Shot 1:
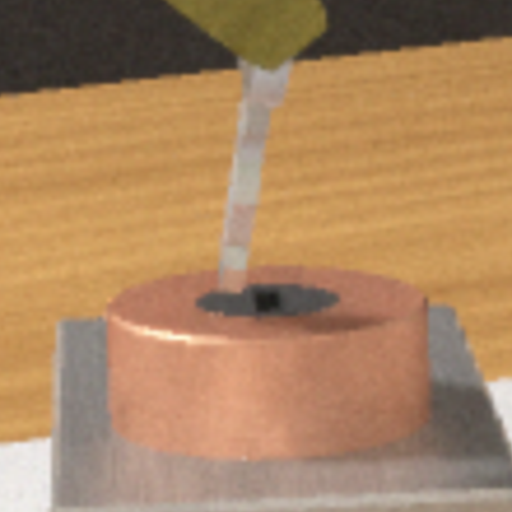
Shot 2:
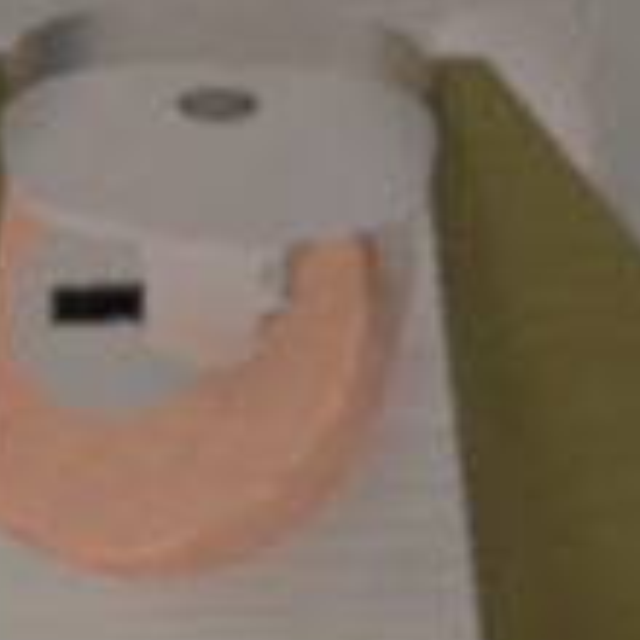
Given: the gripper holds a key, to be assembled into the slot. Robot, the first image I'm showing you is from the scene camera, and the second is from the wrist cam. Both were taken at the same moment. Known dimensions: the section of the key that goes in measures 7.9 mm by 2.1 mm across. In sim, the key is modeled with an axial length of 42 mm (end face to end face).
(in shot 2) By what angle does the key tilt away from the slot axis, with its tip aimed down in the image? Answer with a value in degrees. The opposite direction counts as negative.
9
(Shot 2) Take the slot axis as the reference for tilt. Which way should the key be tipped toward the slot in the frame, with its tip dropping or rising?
rising
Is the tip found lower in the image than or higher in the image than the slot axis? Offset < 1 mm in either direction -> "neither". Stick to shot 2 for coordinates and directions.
Lower
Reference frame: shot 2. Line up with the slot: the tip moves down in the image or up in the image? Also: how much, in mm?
3.6 mm up
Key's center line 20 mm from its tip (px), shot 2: (217, 217)
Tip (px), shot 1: (230, 286)
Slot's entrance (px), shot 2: (116, 303)
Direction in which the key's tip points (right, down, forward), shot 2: [-0.04, 0.48, 0.88]
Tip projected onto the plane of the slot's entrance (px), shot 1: (231, 319)
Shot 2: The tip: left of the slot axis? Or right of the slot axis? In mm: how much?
7.0 mm right
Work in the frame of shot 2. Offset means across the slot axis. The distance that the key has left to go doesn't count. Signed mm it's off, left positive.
-7.0 mm
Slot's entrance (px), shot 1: (267, 301)
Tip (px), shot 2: (215, 348)
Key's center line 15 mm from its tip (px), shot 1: (251, 139)
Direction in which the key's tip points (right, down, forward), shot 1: [-0.20, 0.86, 0.47]
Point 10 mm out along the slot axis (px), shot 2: (74, 268)
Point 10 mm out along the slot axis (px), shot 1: (263, 198)
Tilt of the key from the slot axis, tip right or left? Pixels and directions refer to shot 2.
Left
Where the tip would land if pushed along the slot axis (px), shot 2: (226, 358)
